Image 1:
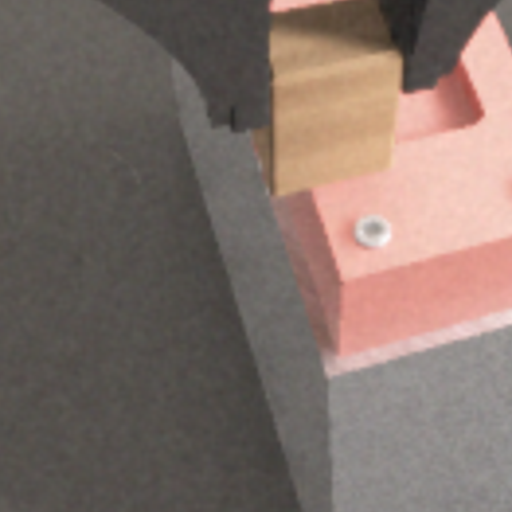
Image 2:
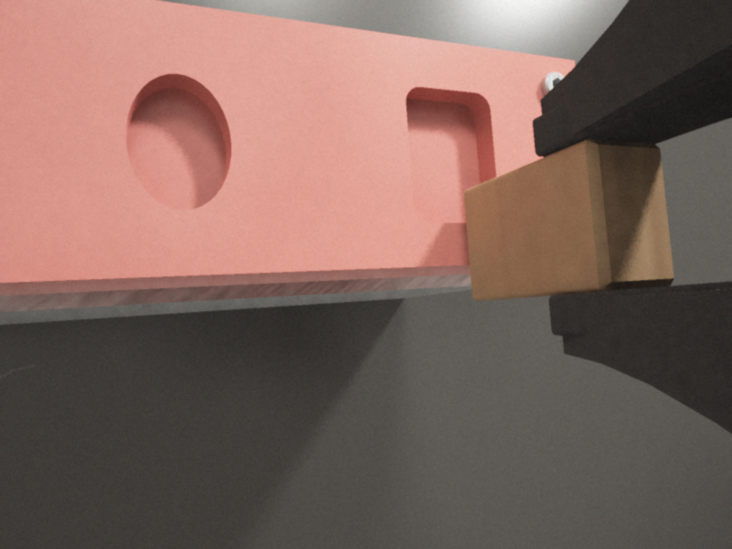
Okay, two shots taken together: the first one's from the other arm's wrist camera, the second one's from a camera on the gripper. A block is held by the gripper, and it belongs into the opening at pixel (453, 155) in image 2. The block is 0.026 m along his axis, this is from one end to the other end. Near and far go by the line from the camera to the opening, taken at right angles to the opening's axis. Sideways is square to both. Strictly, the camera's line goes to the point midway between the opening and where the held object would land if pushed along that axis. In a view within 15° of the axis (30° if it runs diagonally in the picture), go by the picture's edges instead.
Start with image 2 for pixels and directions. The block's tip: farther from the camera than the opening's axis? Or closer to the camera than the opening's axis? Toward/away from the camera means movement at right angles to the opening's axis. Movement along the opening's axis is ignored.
Farther

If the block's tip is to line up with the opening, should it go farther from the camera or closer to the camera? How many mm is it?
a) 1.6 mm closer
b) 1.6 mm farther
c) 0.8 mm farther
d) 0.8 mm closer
a
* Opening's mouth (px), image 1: (403, 96)
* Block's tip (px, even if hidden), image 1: (321, 153)
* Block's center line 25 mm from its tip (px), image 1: (325, 37)
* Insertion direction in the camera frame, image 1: [-0.13, 0.61, 0.78]
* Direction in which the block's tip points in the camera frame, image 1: [-0.13, 0.61, 0.78]
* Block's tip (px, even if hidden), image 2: (495, 245)
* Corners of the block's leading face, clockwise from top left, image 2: (465, 196), (516, 197), (525, 292), (473, 295)
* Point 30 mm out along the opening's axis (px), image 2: (611, 71)
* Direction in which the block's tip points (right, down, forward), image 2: [-0.39, 0.09, 0.92]
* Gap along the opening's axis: 0.1 mm
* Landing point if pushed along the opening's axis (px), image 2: (495, 245)
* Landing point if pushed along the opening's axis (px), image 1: (321, 153)
